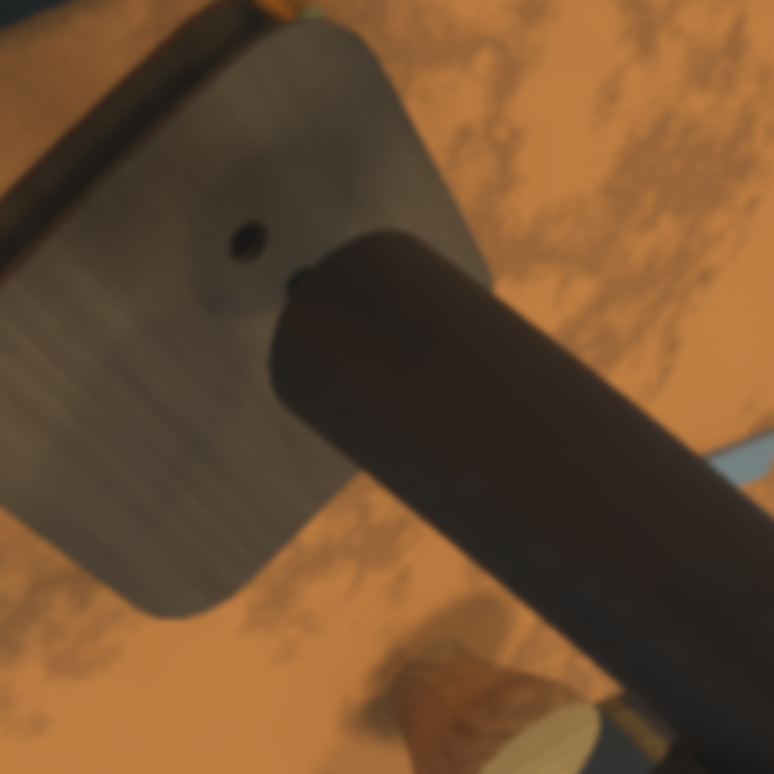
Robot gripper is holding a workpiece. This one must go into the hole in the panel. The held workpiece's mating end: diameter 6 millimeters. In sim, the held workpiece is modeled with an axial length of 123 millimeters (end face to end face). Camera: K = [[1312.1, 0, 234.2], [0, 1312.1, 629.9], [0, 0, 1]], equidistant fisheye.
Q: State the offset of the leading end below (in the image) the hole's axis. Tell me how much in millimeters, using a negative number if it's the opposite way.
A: 0.3

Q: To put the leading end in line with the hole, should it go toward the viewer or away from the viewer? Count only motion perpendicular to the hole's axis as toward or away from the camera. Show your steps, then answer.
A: Leading end at (301, 284), hole at (248, 242)
Gap along the axis ≈ 11.8 mm
Pushed straight in, it lands at (252, 248)
Its miss has a component of 6.6 px away from the viewer
Scale that way ≈ 5.01 px/mm
Offset = 6.6 / 5.01 = 1.3 mm
=> toward

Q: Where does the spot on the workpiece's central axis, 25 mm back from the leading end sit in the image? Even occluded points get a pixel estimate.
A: (417, 373)

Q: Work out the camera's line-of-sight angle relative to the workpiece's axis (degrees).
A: 47 degrees

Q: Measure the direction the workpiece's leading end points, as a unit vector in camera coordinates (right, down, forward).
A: [-0.55, -0.61, 0.57]

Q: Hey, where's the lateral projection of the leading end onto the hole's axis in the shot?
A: (297, 278)

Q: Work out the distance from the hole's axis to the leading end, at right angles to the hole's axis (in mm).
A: 1.3 mm
